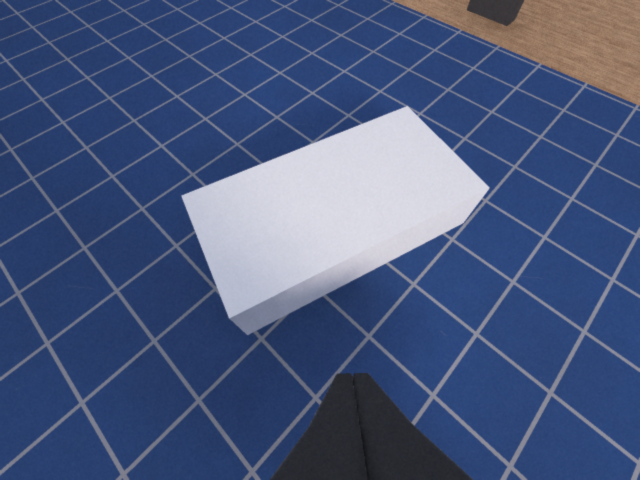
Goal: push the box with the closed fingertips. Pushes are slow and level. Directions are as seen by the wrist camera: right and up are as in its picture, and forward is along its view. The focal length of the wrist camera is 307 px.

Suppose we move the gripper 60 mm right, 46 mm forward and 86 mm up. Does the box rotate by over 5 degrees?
Yes.

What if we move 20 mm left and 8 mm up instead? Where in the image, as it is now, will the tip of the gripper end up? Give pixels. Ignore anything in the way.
(296, 366)
